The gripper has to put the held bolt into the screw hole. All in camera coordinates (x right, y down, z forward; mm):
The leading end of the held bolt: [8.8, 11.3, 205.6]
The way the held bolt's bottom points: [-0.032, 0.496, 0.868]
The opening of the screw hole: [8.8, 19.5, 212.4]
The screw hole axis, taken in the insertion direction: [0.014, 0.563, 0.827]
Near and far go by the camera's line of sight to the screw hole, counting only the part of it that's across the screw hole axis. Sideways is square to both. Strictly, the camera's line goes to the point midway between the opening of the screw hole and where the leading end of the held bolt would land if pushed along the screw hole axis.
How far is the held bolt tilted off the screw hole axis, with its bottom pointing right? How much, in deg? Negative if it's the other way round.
-3
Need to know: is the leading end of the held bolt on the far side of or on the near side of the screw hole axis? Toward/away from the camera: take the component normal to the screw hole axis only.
far side
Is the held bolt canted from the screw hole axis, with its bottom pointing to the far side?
yes
